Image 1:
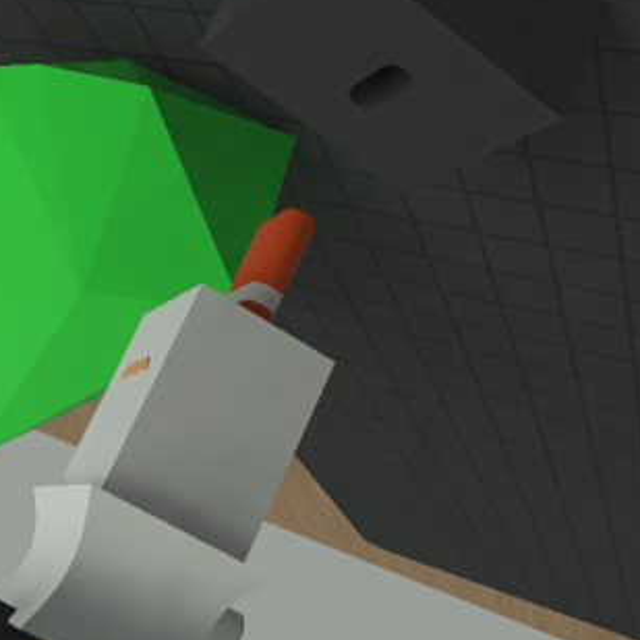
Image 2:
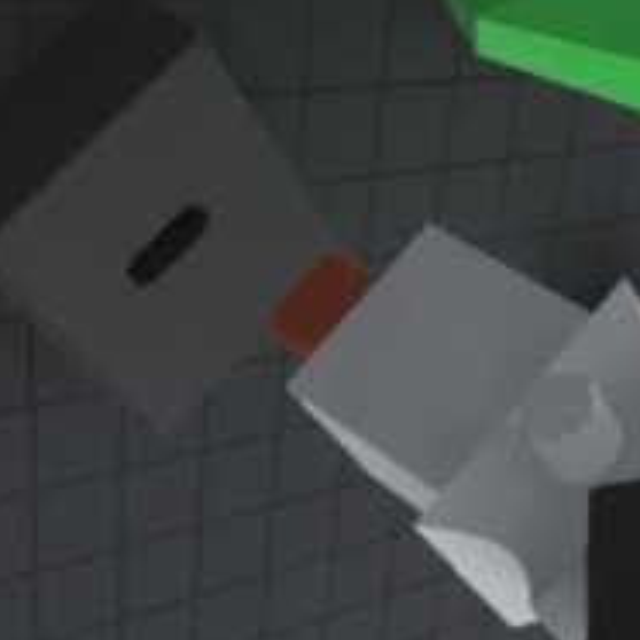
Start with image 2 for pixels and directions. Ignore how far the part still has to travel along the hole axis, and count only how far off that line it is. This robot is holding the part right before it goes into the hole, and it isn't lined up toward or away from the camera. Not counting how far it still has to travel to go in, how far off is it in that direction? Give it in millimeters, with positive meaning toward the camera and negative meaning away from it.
-2.1 mm
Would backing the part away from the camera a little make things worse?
Yes
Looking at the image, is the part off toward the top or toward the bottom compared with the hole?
It's off toward the top of the image.
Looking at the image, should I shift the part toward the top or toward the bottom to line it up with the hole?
Shift it toward the bottom of the image.
